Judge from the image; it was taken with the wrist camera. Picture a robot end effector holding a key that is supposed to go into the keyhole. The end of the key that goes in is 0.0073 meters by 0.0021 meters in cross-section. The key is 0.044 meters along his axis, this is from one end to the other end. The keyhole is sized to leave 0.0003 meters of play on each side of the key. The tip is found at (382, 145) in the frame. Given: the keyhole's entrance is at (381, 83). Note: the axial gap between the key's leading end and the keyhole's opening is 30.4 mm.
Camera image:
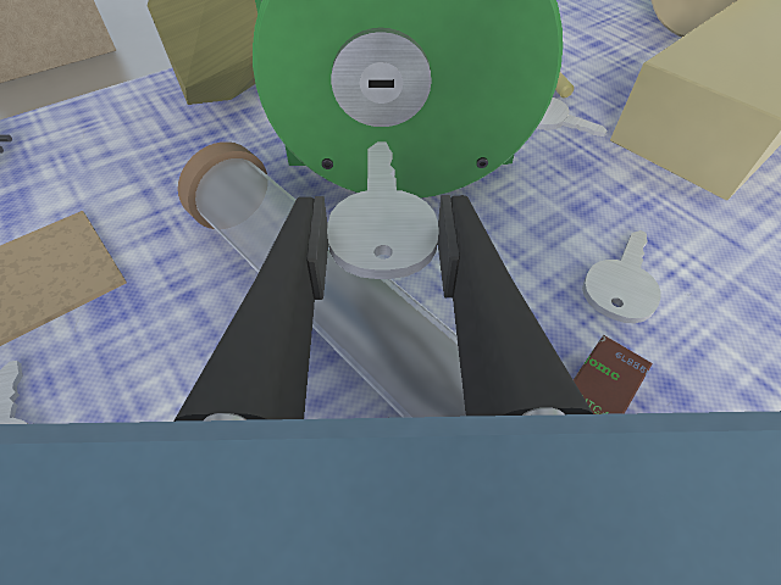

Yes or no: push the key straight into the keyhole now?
Yes. It's lined up and straight, so guide it straight in.
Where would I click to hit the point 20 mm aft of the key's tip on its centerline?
(382, 196)
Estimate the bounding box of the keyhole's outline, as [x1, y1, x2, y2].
[368, 79, 394, 87]
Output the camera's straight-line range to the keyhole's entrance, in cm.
15.9 cm
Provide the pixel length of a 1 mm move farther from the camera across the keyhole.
3.1
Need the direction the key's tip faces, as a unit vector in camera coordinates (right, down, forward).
[-0.02, -0.80, 0.60]
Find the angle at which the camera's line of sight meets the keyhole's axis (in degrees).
30
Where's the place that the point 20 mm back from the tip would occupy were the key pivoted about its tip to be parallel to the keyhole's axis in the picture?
(382, 196)
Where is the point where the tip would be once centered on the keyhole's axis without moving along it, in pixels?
(382, 145)
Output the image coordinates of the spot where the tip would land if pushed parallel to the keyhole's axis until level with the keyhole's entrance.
(381, 83)
